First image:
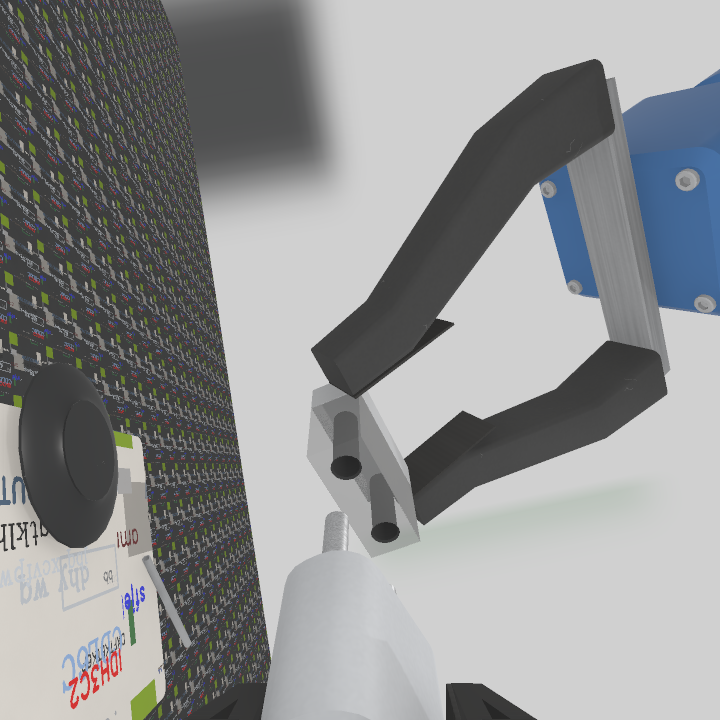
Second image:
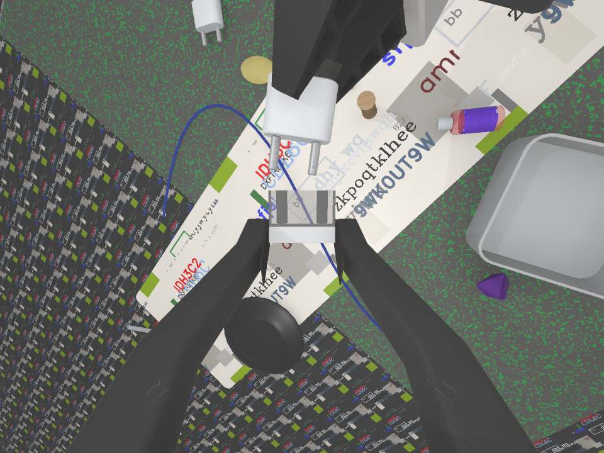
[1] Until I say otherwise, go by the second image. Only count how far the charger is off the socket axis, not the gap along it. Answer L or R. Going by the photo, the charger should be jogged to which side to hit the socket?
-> R
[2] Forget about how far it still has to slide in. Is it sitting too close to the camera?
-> No
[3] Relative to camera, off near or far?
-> Far
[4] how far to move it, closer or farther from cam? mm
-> closer, 3.5 mm
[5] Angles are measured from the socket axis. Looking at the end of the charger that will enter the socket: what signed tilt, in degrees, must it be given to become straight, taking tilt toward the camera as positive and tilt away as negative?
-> 2°
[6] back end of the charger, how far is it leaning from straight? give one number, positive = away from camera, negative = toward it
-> -2°
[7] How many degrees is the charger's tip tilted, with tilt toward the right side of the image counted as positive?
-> -7°
